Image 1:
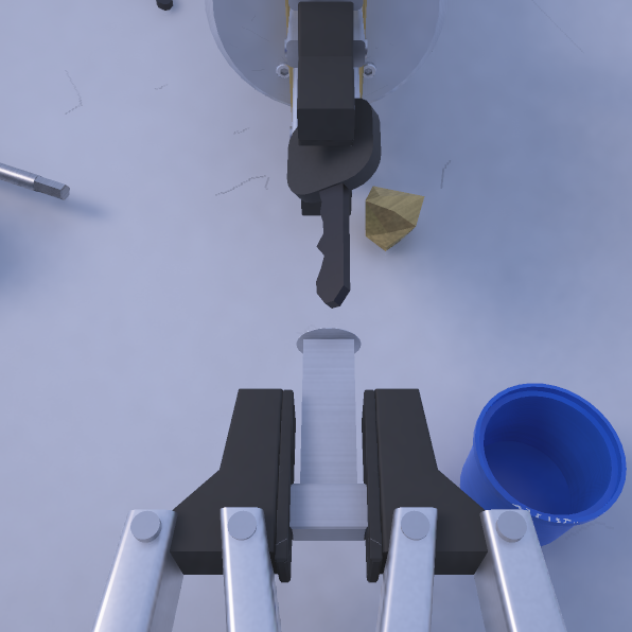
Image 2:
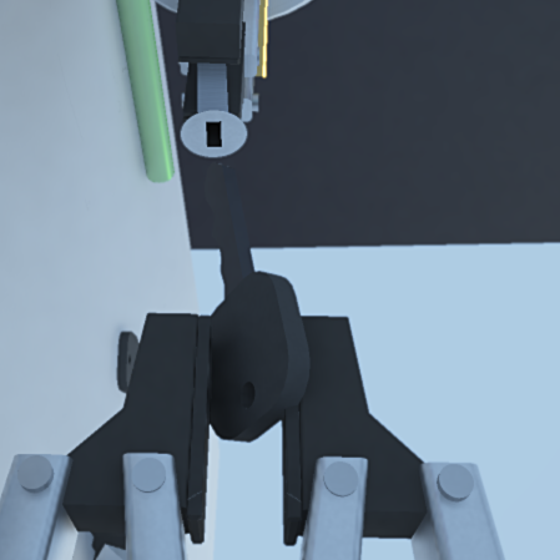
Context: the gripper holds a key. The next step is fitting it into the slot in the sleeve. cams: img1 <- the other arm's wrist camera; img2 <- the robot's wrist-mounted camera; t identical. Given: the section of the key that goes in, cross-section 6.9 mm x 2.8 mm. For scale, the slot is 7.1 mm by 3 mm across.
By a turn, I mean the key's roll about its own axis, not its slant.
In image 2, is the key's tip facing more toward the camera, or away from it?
Away
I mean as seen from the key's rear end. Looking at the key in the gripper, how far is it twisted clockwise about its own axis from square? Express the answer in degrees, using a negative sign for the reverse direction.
31
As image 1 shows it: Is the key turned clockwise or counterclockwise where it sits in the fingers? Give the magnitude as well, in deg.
Counterclockwise, 31°
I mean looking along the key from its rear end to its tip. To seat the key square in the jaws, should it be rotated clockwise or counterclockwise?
Counterclockwise
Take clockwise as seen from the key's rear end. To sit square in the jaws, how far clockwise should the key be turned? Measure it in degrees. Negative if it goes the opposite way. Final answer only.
-31
